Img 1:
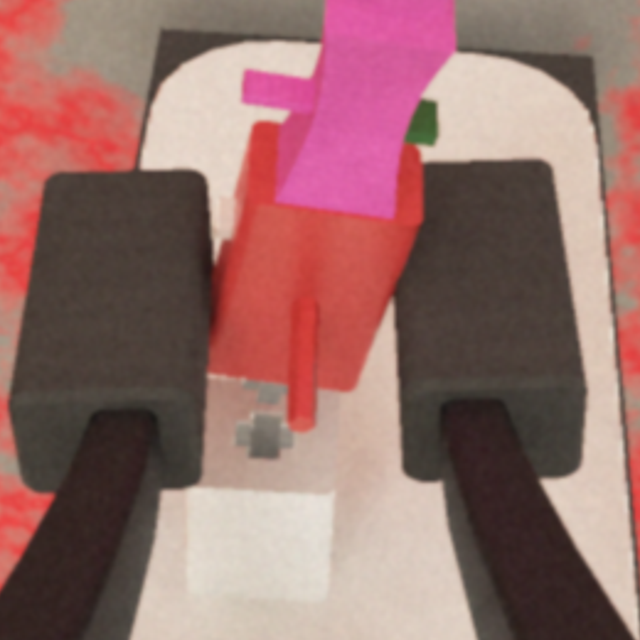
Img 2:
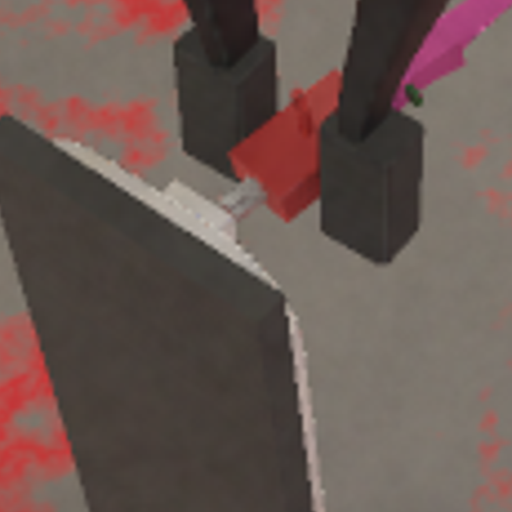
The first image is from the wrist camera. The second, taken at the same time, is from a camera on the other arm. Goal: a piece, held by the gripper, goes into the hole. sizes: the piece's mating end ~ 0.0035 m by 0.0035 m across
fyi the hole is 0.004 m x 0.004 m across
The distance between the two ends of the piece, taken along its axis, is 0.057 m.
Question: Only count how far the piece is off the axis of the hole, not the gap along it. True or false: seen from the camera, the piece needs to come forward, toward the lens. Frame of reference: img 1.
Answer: True

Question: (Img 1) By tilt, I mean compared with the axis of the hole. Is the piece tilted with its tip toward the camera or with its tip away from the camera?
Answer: It's tilted 9° with its tip away from the camera.

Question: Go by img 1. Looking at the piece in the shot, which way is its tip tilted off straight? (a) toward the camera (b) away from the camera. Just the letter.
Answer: b

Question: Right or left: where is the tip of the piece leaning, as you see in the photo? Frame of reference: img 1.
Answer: left

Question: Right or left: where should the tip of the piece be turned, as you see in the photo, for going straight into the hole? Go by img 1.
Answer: right

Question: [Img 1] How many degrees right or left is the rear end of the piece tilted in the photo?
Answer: 9° right.
